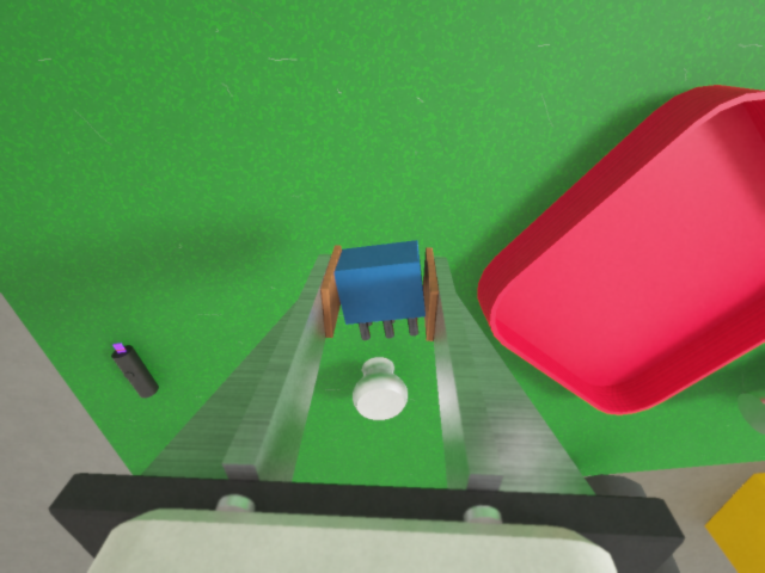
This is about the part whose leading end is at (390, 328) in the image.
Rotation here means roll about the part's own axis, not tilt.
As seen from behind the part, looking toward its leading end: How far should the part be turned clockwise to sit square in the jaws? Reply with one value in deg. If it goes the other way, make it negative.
0
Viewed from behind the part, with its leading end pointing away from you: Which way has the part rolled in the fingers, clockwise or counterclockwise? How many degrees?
0°
